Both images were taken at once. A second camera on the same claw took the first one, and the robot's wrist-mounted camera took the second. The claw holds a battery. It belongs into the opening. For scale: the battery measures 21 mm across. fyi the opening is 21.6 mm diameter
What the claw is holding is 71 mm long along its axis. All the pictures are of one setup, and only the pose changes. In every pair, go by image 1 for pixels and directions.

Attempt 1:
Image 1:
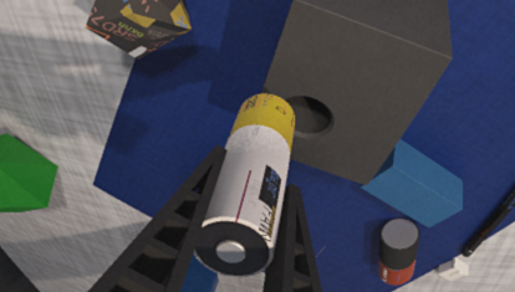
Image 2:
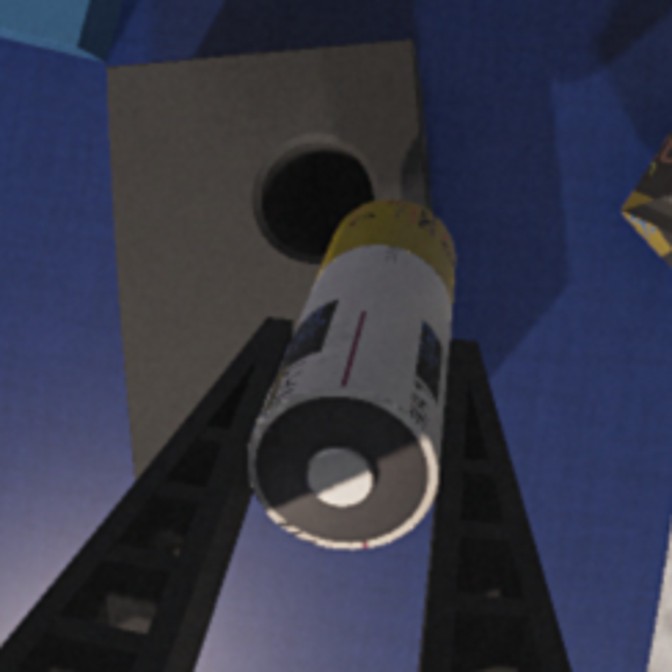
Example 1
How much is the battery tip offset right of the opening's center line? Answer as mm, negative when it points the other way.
-14.0
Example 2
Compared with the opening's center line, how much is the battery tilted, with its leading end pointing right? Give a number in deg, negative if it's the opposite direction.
-4
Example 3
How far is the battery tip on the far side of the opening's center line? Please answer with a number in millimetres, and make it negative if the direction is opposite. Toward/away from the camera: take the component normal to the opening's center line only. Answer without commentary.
-12.7
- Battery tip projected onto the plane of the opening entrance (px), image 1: (279, 86)
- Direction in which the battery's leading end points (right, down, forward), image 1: [0.13, -0.32, 0.94]

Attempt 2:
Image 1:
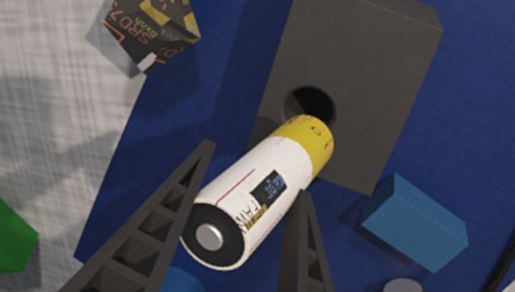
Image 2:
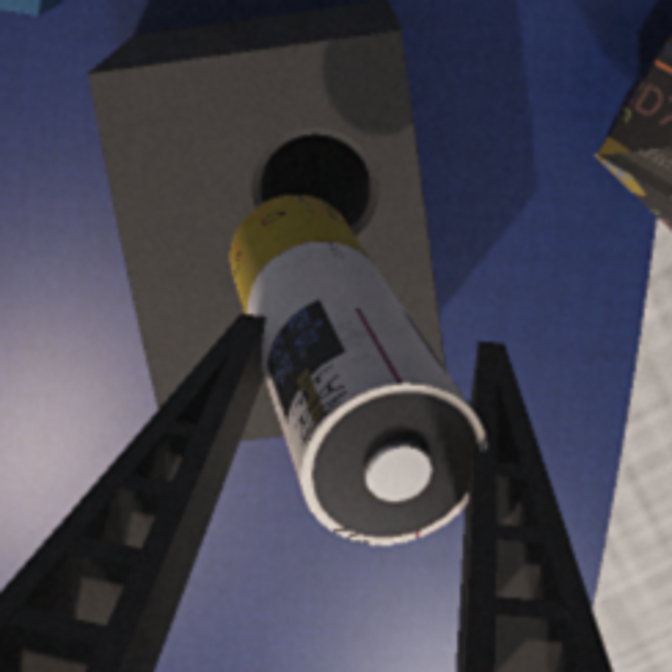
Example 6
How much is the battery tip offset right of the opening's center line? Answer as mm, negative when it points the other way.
3.9
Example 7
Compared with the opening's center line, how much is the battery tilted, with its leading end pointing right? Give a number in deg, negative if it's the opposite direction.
11
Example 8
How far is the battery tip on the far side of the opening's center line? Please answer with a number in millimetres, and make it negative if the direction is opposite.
-2.3
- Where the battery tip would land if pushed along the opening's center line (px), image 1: (318, 111)
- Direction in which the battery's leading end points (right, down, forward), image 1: [0.41, -0.15, 0.90]
